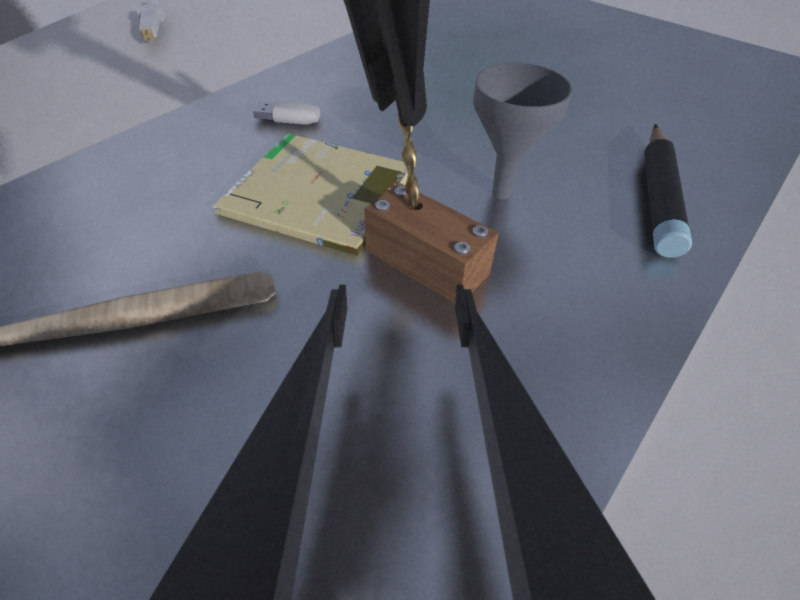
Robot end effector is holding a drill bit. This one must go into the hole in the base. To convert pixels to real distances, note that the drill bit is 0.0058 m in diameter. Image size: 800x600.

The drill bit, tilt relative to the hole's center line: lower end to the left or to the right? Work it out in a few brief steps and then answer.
Lower end at [413, 206]
30 mm back along its center line: [407, 139]
If it were straight, that would be at [416, 143]
The difference has a component of 9.6 px to the left
At about 2.62 px/mm, that's 9.6 / 2.62 = 3.7 mm
Its upper end leans asin(3.7 / 30) = 7° that way, so its lower end points to the right
So: right
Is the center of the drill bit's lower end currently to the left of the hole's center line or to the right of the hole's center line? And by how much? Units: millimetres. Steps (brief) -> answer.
Lower end at [413, 206], hole at [415, 205]
Gap along the axis ≈ 0.4 mm
Pushed straight in, it lands at [413, 207]
Its miss has a component of 2.2 px to the left
Scale that way ≈ 2.36 px/mm
Offset = 2.2 / 2.36 = 0.9 mm
So: 0.9 mm left
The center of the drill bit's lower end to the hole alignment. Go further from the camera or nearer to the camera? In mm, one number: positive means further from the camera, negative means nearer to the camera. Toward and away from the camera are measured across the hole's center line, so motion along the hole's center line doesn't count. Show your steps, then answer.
Lower end at [413, 206], hole at [415, 205]
Gap along the axis ≈ 0.4 mm
Pushed straight in, it lands at [413, 207]
Its miss has a component of 1.5 px nearer to the camera
Scale that way ≈ 1.48 px/mm
Offset = 1.5 / 1.48 = 1.0 mm
So: 1.0
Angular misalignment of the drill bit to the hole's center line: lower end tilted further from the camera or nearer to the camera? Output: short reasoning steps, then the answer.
If it were straight, the drill bit would be seen about 52° from end-on
It's seen about 58° from end-on
Its upper end leans 58 - 52 = 6° further from the camera, so its lower end points nearer to the camera
So: nearer
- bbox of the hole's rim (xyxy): [408, 201, 423, 210]
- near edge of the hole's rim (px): [415, 210]
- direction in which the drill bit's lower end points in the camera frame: [0.10, 0.74, 0.67]
